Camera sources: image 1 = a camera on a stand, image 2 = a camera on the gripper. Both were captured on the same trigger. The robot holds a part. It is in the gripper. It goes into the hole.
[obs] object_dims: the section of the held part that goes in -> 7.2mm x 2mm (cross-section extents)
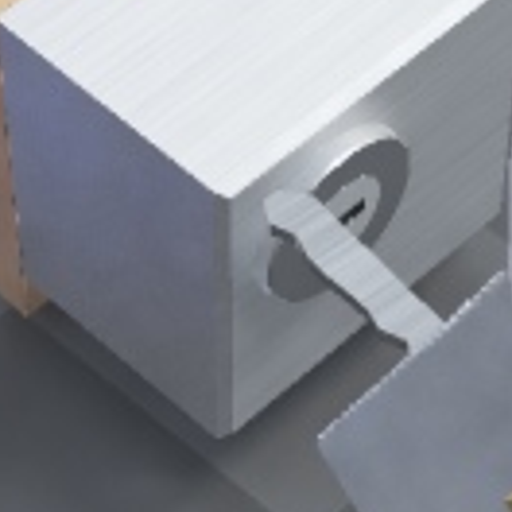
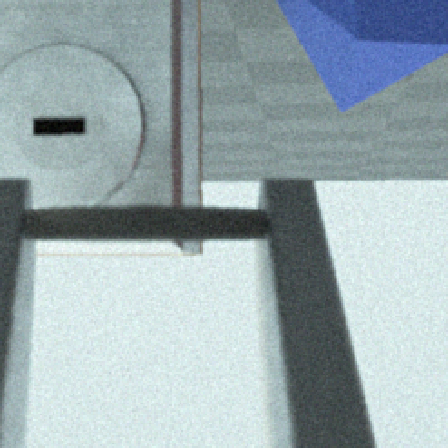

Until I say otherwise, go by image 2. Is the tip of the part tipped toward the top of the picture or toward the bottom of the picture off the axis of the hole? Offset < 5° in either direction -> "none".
none
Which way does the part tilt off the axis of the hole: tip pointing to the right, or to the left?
Left
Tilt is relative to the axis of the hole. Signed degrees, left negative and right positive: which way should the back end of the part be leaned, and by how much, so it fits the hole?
-6.1°
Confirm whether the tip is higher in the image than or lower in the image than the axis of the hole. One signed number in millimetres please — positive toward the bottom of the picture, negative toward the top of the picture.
+16
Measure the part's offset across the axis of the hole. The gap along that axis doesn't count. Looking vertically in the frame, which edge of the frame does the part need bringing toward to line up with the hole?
The top edge
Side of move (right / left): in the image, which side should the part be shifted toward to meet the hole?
Left
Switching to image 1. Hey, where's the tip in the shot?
(271,200)
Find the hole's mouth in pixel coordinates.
(342,221)
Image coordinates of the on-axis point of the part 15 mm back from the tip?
(354,282)
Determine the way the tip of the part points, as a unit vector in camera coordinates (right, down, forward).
[-0.65, -0.63, 0.42]
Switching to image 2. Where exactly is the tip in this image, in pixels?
(145,235)
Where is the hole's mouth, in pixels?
(59,126)
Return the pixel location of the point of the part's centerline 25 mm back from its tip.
(145,230)
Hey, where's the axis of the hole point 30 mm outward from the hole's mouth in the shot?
(16,100)
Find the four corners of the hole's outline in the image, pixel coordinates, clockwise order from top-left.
(32,117), (86,116), (86,135), (32,135)
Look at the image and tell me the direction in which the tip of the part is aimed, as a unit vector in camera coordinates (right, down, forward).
[0.00, 0.19, 0.98]
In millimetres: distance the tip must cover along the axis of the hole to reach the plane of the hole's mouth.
0 mm
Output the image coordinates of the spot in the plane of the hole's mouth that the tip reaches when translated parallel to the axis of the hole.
(145,235)
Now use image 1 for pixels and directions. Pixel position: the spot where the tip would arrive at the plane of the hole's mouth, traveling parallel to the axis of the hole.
(269,199)
